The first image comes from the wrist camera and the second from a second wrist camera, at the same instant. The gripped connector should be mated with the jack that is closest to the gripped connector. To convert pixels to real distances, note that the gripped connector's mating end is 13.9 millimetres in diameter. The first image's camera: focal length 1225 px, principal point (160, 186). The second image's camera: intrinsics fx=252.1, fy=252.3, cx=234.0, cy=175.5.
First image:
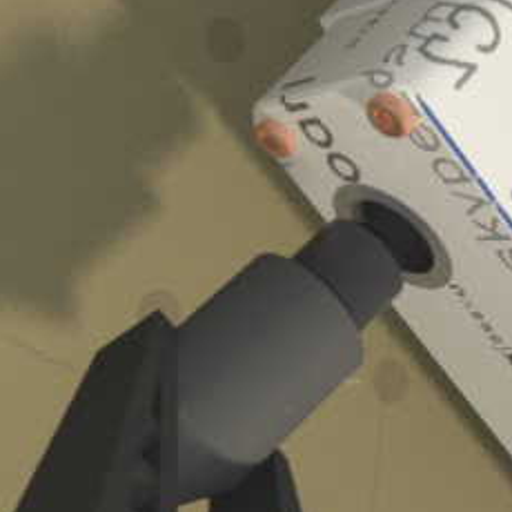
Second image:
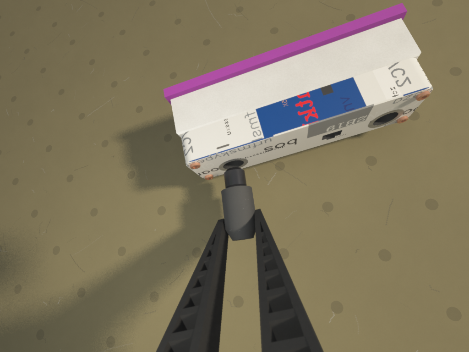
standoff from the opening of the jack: 3.2 mm
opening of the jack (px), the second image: (233, 164)
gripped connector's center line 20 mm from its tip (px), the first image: (276, 339)
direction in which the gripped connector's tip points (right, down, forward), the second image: [-0.13, -0.95, 0.29]
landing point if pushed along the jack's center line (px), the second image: (232, 165)
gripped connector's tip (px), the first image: (373, 249)
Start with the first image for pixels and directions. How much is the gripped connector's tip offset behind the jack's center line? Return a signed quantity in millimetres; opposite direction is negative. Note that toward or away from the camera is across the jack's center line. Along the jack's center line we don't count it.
0.2
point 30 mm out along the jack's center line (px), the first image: (258, 391)
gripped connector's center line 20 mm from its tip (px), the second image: (237, 199)
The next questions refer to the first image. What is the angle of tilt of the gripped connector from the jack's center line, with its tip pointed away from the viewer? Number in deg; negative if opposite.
2
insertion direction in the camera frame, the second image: [-0.22, -0.92, 0.31]
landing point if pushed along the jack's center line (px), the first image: (386, 233)
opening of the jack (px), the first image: (391, 237)
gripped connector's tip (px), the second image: (233, 169)
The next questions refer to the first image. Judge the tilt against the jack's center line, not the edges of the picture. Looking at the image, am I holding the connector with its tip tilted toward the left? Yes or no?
No
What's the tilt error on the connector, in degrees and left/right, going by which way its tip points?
5° right
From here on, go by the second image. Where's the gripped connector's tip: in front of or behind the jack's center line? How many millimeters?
behind, 0.6 mm
